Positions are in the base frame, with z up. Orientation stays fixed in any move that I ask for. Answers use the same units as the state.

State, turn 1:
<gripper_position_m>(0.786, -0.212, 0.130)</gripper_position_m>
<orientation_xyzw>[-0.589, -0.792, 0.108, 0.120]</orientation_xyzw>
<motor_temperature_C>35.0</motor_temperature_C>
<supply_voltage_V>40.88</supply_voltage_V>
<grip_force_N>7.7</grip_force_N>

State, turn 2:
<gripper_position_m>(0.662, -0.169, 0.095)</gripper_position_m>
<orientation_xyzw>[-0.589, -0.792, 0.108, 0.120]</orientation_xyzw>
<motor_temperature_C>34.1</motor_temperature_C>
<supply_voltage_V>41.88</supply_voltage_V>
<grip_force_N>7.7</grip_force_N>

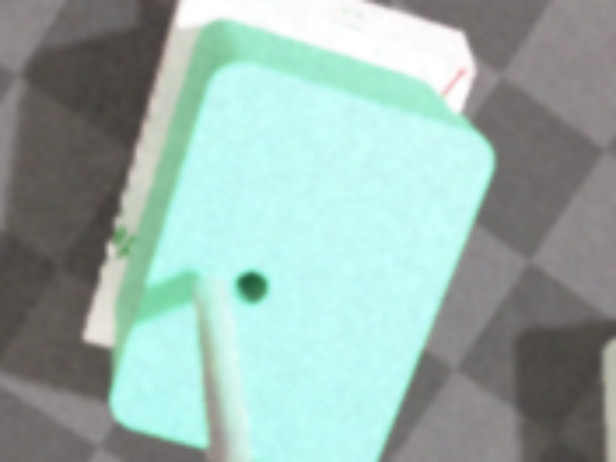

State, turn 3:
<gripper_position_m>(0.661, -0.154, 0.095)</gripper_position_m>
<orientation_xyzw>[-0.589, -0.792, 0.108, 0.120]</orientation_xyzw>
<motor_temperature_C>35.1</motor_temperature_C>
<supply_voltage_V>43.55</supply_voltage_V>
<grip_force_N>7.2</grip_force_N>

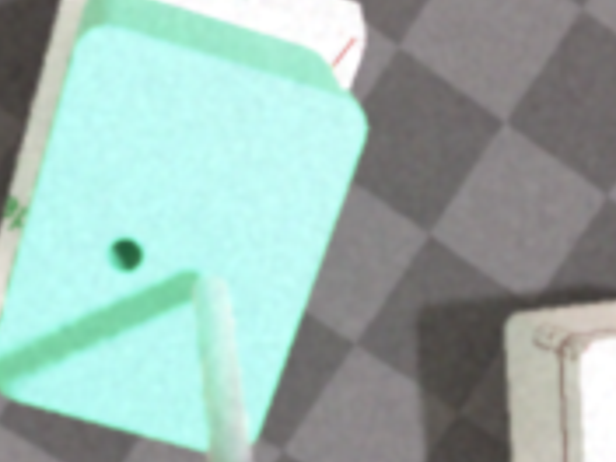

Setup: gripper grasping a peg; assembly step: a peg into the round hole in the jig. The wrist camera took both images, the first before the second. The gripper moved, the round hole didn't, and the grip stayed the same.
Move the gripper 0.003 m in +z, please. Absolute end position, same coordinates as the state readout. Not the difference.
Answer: (0.661, -0.154, 0.098)

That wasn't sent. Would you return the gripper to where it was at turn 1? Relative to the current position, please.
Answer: (0.125, -0.058, 0.035)
